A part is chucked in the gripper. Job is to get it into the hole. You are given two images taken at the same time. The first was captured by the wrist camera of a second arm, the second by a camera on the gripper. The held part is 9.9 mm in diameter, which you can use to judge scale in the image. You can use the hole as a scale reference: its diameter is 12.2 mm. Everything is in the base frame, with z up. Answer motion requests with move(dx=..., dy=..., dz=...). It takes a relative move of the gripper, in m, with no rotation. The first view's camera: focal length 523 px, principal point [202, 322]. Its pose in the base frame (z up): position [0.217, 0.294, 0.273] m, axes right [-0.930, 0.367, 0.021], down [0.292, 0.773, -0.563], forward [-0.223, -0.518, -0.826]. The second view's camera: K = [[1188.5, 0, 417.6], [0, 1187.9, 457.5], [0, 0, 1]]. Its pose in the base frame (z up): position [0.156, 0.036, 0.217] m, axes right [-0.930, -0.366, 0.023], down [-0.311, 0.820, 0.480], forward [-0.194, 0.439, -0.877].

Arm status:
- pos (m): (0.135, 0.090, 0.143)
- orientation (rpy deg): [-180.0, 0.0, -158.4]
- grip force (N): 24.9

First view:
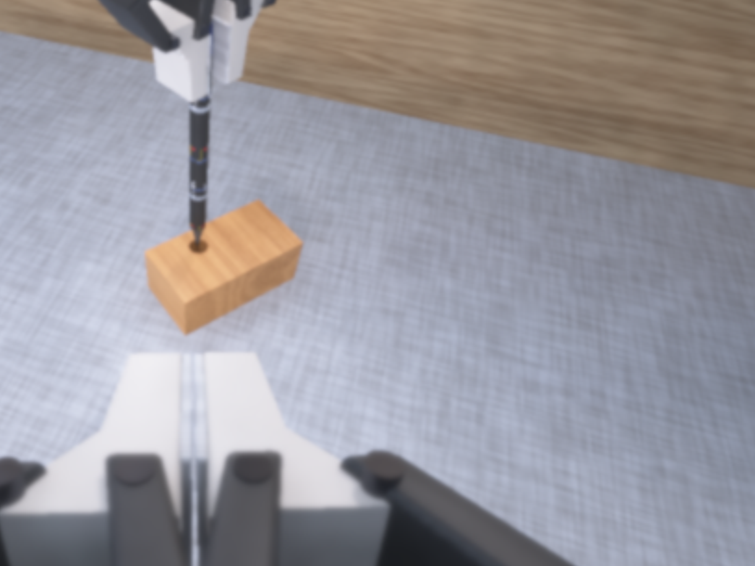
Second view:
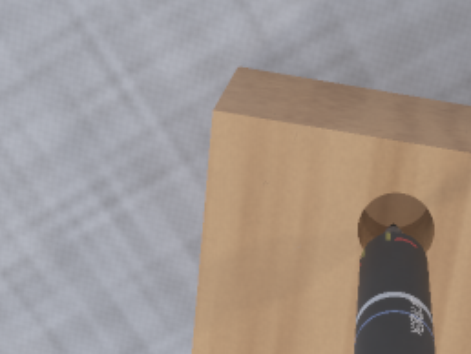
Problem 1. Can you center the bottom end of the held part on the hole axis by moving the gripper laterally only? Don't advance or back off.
move(dx=-0.001, dy=0.000, dz=0.000)
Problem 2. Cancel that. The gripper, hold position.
move(dx=0.000, dy=0.000, dz=0.000)
